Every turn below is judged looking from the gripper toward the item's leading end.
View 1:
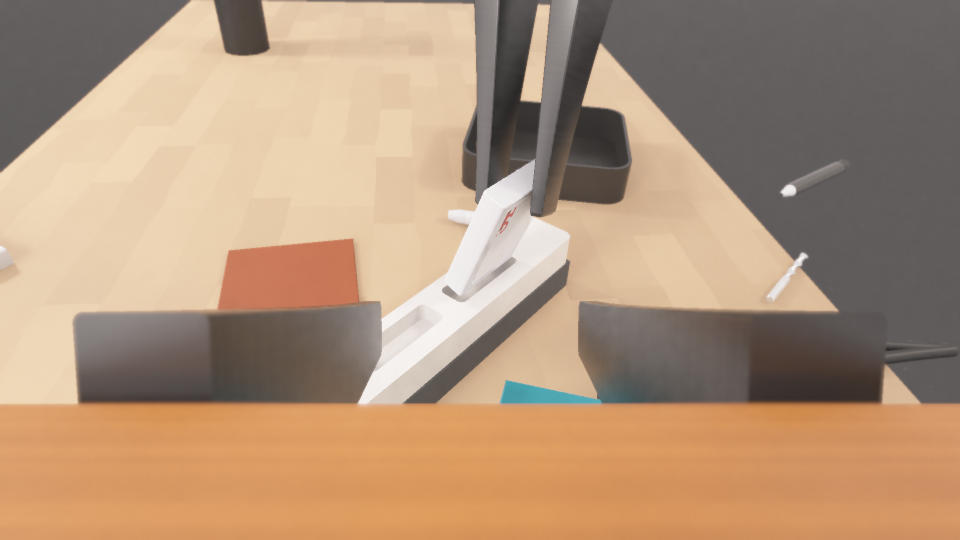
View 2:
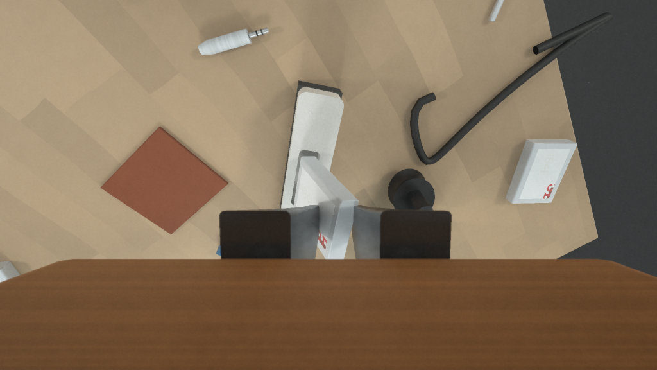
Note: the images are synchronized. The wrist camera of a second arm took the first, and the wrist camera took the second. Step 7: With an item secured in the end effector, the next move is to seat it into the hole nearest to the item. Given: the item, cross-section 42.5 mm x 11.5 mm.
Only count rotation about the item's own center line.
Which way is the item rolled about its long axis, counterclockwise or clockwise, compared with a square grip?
clockwise
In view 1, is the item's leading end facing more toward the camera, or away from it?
away
